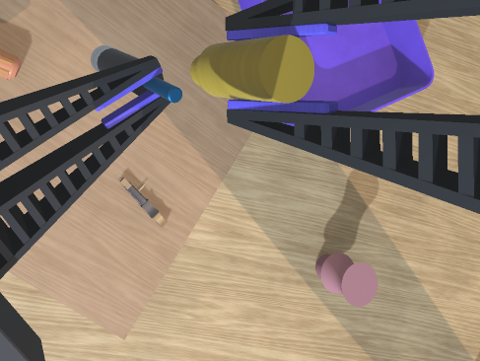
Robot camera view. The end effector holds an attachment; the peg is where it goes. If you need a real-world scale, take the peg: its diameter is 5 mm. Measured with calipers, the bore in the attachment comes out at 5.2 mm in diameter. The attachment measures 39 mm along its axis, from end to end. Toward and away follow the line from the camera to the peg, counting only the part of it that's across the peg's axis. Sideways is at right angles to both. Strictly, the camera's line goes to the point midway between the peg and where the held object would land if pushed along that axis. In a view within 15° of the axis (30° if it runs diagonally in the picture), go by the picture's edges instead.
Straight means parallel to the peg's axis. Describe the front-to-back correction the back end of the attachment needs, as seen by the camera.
Leaning away from the camera

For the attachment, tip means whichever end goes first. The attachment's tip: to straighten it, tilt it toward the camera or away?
Toward, by 5°.

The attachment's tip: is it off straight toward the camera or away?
Away, by 5°.

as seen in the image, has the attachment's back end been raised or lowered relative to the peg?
it's been raised.

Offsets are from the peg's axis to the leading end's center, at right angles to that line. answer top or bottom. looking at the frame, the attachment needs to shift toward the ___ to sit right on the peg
bottom
